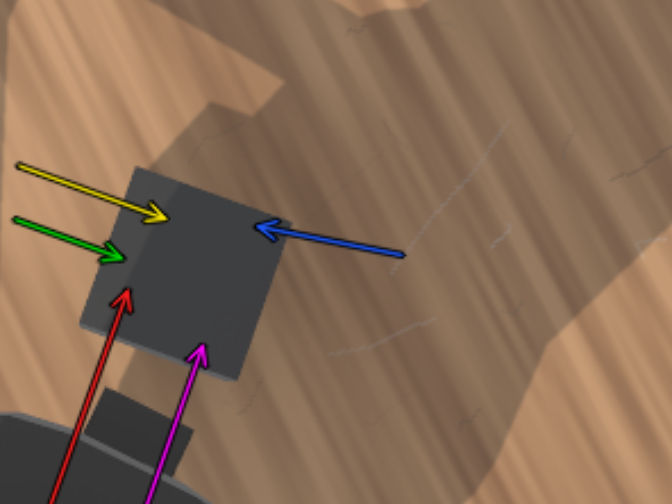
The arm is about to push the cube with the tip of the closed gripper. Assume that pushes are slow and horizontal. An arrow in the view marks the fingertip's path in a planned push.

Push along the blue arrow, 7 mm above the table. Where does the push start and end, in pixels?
From [402, 255] to [258, 226]

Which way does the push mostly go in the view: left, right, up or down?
left

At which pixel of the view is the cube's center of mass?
[182, 277]

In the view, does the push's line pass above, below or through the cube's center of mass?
Above it

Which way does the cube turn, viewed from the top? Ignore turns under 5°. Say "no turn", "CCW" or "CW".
CCW
